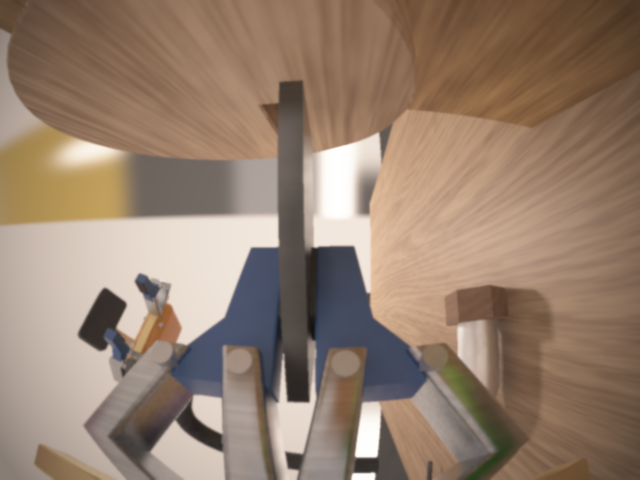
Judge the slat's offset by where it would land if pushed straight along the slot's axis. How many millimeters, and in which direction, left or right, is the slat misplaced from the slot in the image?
4.7 mm, right

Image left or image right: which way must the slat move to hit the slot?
Image left

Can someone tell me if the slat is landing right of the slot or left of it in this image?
It's landing right of it.

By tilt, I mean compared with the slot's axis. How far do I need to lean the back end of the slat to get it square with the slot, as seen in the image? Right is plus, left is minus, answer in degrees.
-1.7°

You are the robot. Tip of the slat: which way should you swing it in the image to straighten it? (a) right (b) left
a

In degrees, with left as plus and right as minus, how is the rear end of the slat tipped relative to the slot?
-1.7°

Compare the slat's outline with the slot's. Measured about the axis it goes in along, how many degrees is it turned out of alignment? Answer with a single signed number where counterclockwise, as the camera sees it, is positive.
-2.8 degrees

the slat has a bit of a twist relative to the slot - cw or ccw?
cw

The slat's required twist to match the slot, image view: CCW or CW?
CCW

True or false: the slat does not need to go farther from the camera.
False
